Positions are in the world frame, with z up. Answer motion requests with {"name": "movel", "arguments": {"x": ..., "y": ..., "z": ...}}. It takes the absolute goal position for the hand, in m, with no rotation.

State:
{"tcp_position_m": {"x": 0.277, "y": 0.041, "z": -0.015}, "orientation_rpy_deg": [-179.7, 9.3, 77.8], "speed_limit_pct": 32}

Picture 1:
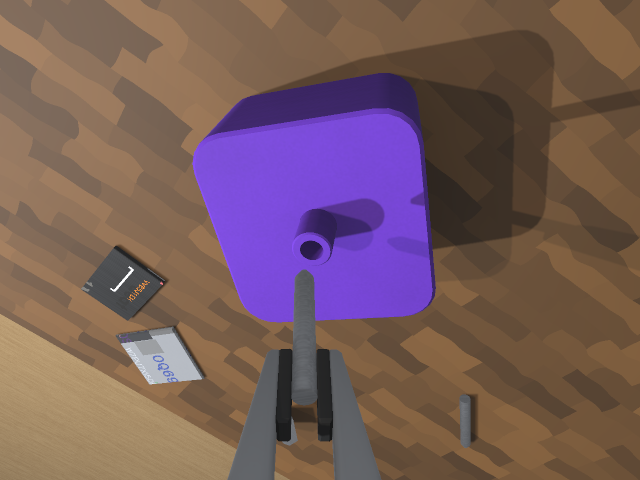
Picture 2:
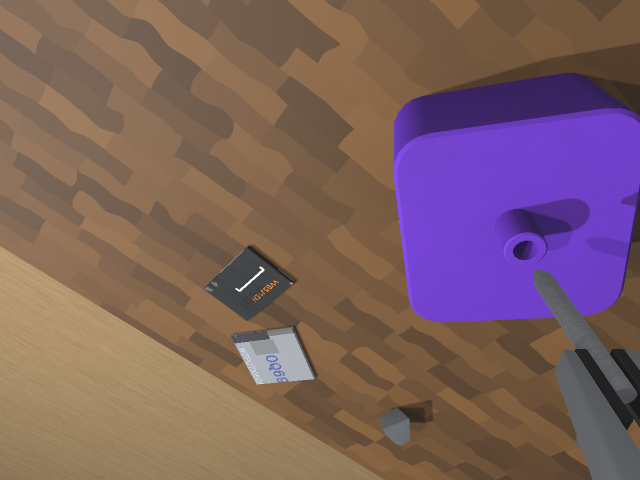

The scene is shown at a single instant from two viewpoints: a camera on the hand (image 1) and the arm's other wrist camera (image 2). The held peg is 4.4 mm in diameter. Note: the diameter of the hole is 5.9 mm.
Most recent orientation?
[-179.7, 9.3, 77.8]
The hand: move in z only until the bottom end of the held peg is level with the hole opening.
{"name": "movel", "arguments": {"x": 0.277, "y": 0.041, "z": -0.026}}
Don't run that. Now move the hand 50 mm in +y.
{"name": "movel", "arguments": {"x": 0.277, "y": 0.091, "z": -0.015}}
